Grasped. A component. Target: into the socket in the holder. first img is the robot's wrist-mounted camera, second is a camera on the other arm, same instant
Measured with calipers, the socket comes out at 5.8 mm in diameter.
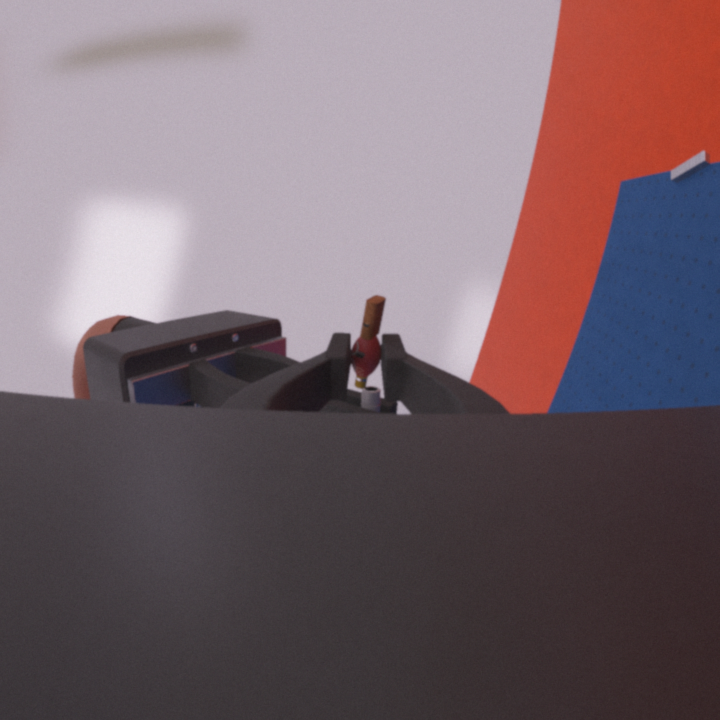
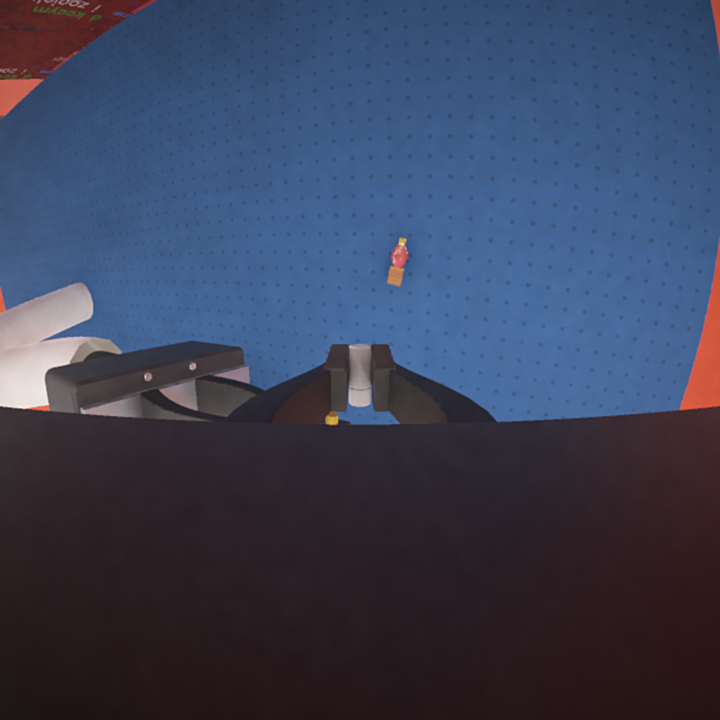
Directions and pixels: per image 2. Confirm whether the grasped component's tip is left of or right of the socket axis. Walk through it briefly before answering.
Tip at [332, 414], socket at [359, 403]
Gap along the axis ≈ 5.0 mm
Pushed straight in, it lands at [332, 402]
Its miss has a component of 27.8 px left
Scale that way ≈ 2.43 px/mm
Offset = 27.8 / 2.43 = 11.4 mm
=> left
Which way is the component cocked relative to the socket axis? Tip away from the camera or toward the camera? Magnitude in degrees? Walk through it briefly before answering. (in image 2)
Tip at [332, 414]
10 mm back along its center line: [330, 433]
If it were straight, that would be at [332, 436]
The difference has a component of 2.0 px away from the camera
At about 0.89 px/mm, that's 2.0 / 0.89 = 2.2 mm
Its tail end leans asin(2.2 / 10) = 13° that way, so its tip points toward the camera
=> toward, 13°
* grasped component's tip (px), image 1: [360, 385]
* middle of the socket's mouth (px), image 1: [371, 388]
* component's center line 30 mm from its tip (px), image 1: [372, 321]
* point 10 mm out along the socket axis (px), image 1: [371, 368]
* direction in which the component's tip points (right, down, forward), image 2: [0.09, -0.91, -0.41]
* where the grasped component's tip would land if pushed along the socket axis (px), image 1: [360, 396]
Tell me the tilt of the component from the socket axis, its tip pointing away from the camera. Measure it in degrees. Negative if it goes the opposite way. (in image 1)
11
